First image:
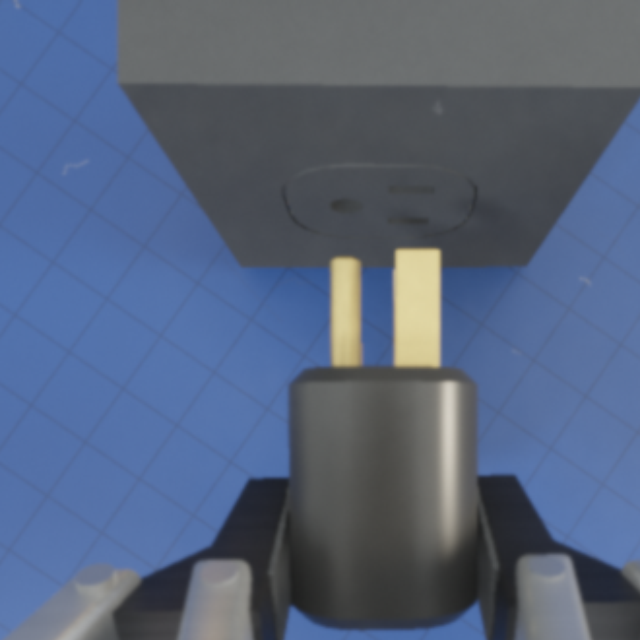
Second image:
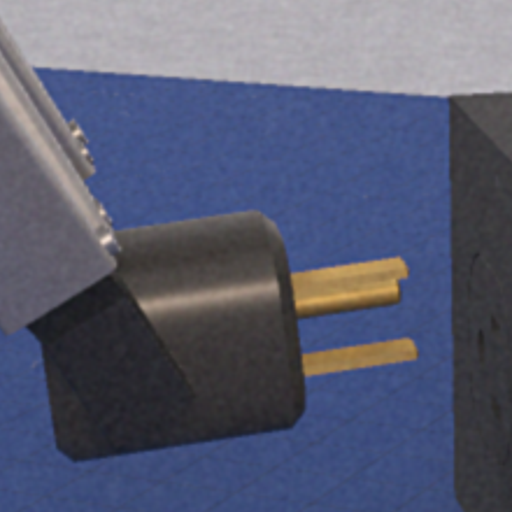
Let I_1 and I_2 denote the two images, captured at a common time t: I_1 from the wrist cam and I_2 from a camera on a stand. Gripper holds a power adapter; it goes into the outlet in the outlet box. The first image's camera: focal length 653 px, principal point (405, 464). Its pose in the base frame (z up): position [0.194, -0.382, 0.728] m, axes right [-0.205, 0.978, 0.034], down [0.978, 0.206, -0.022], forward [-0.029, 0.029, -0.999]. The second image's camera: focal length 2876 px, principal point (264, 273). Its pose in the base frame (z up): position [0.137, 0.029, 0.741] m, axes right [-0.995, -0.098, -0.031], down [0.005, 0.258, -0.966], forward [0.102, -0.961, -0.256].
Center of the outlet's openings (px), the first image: (380, 206)
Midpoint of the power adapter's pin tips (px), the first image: (382, 259)
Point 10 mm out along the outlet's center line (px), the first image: (381, 263)
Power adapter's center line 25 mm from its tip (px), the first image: (383, 418)
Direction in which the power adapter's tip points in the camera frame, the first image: [0.00, -1.00, -0.07]
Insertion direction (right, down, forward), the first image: [-0.01, -1.00, 0.02]
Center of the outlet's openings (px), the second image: (489, 359)
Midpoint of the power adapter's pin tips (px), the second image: (405, 298)
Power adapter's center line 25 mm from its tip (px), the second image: (241, 323)
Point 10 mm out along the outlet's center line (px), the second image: (424, 363)
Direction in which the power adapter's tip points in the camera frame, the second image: [0.99, -0.15, 0.08]
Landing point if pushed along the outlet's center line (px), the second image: (488, 293)
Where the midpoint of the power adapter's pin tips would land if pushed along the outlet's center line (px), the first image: (381, 178)

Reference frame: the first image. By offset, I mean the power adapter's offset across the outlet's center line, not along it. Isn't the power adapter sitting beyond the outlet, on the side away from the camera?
No

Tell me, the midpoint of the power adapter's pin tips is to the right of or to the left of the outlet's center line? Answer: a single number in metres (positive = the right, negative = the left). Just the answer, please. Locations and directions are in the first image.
0.0002

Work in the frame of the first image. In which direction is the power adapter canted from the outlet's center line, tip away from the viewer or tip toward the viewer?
Toward

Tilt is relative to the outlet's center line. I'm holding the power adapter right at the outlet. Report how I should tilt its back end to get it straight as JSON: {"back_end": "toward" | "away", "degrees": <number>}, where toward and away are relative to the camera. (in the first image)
{"back_end": "toward", "degrees": 5}

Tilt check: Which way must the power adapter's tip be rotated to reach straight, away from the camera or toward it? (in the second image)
The tip must be rotated 2° away from the camera.

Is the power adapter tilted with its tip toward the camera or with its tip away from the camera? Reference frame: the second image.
It's tilted 2° with its tip toward the camera.
